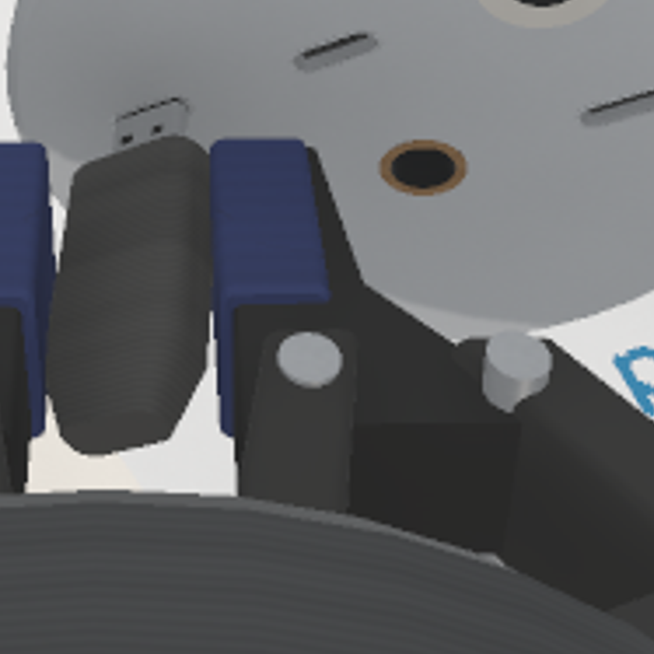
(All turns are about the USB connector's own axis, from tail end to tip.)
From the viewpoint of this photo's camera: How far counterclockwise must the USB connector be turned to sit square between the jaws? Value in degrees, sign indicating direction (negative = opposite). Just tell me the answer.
-31
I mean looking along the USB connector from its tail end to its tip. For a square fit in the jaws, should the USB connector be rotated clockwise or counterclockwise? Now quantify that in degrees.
31° clockwise
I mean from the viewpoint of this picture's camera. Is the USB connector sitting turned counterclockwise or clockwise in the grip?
Counterclockwise
